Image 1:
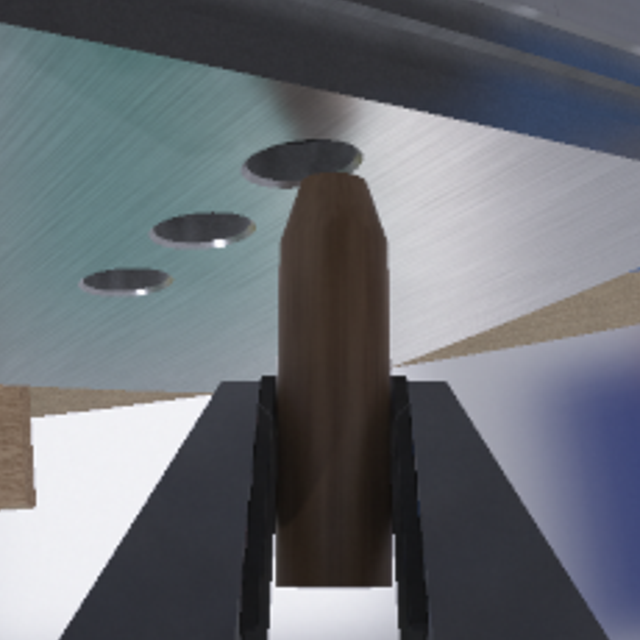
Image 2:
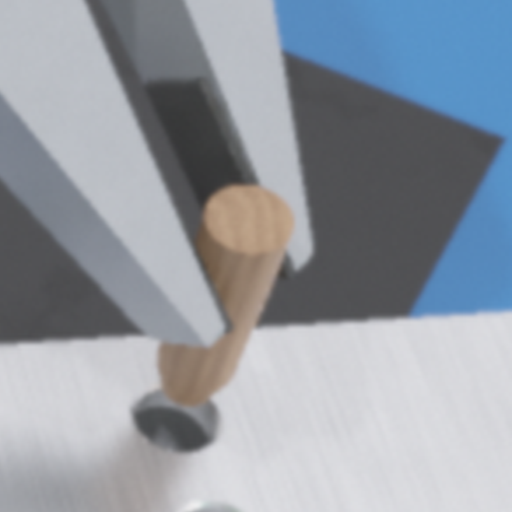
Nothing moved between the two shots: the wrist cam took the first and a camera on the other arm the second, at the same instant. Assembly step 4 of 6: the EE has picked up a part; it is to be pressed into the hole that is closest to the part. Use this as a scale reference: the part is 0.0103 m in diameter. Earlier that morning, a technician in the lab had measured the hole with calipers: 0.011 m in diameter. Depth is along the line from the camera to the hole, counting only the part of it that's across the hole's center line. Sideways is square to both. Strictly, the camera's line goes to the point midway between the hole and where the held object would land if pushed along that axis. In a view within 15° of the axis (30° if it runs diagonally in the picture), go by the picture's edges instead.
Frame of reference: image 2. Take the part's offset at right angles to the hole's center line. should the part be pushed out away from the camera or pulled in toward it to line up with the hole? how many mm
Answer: pulled in toward the camera, 3 mm
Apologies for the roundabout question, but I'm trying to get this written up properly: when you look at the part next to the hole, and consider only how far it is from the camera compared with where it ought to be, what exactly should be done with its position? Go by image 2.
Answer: Move it closer to the camera
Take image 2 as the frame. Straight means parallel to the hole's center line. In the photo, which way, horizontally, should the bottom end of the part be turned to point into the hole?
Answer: Left
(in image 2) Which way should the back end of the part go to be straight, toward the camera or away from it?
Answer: Away from the camera, by 7°.
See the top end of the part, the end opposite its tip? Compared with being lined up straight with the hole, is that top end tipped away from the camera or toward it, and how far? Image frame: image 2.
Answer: Toward the camera, 7 degrees.
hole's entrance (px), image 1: (302, 165)
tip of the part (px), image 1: (333, 184)
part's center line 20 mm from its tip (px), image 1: (333, 390)
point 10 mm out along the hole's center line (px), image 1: (314, 261)
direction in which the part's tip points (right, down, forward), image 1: [0.00, -0.93, 0.38]
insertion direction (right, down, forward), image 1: [-0.12, -0.92, 0.38]
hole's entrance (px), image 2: (176, 417)
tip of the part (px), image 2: (186, 386)
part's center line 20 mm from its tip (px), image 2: (218, 302)
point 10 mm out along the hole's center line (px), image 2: (197, 372)
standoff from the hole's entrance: 3 mm
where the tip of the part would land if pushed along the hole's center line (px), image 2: (180, 399)
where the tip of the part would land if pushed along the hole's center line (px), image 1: (330, 155)
